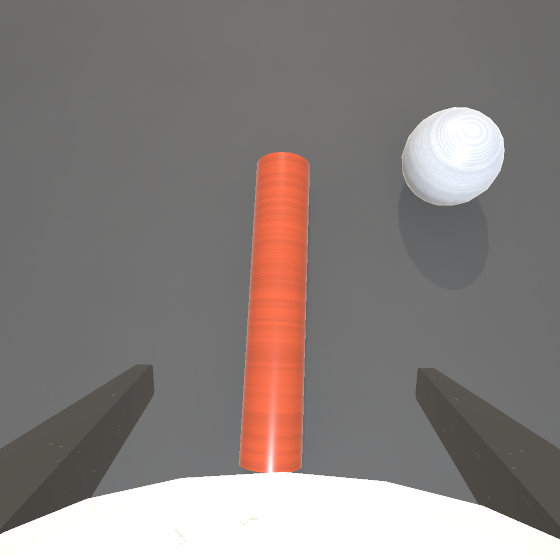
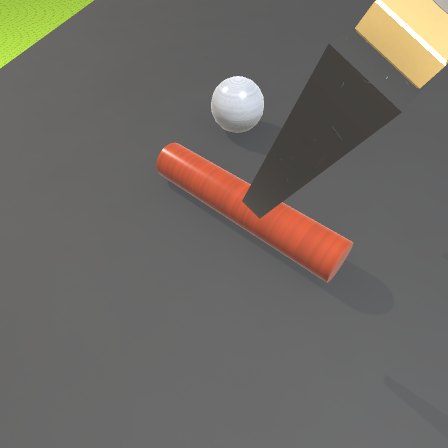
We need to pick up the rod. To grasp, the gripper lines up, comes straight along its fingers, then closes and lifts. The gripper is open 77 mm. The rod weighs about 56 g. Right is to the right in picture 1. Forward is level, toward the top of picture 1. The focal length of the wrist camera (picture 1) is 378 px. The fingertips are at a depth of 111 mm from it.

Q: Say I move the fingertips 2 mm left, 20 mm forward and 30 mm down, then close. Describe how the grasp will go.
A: The fingers miss it, and close on air.

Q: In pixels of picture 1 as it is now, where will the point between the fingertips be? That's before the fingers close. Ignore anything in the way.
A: (277, 322)
